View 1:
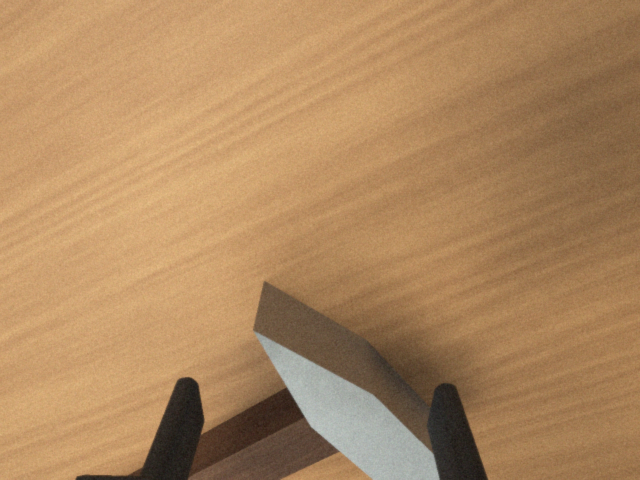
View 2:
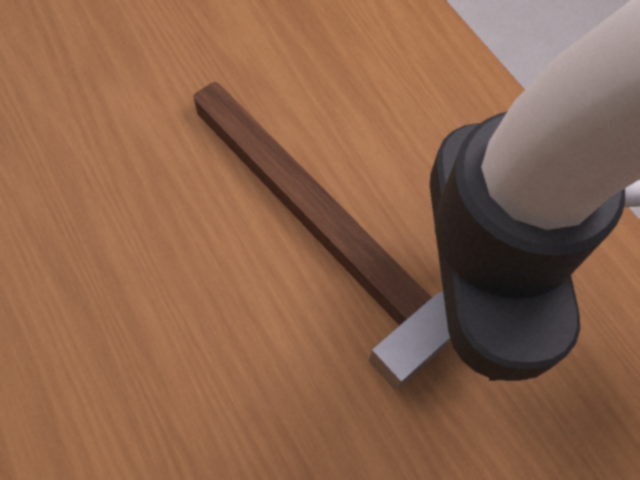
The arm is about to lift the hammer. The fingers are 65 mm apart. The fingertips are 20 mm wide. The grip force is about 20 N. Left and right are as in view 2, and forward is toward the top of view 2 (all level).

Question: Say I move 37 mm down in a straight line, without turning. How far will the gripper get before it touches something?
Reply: About 30 mm
